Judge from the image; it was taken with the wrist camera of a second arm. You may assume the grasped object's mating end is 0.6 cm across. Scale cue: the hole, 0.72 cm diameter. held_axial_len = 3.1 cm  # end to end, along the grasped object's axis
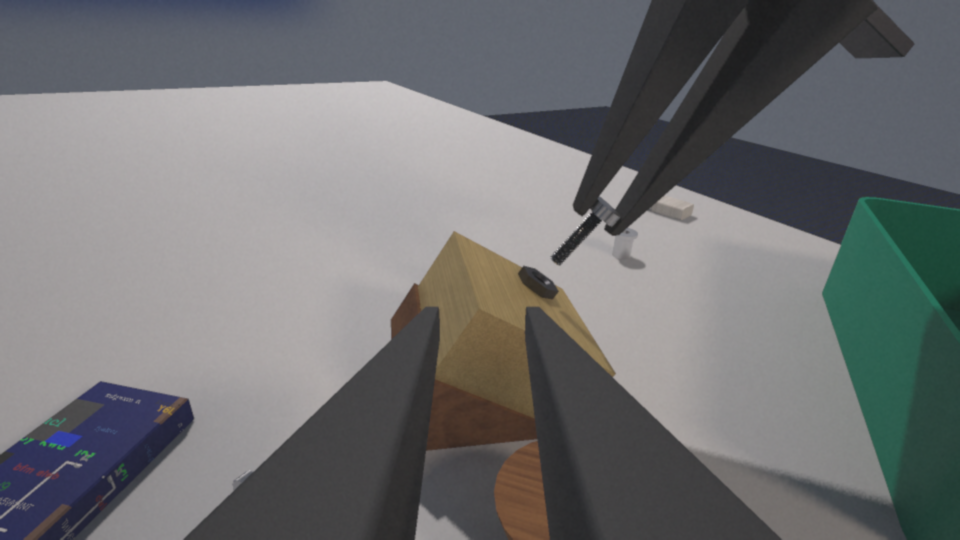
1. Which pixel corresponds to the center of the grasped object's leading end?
(555, 261)

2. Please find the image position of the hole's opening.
(541, 278)

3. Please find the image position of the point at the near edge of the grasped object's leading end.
(553, 262)

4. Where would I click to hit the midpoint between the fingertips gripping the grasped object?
(593, 223)

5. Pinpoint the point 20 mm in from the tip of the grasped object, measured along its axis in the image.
(588, 225)

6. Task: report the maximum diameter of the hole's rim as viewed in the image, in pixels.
17

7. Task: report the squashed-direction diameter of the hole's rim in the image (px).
4

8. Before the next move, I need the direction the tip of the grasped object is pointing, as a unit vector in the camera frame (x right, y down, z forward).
[-0.61, 0.70, 0.37]

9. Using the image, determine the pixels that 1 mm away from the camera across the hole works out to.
0.6

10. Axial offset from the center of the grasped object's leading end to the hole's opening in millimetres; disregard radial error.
9.4 mm

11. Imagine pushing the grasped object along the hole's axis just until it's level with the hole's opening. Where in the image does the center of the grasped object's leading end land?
(541, 278)

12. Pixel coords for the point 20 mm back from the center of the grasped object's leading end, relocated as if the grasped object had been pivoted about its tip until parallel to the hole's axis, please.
(584, 221)

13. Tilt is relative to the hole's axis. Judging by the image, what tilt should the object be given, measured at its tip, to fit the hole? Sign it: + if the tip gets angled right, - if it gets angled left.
6°
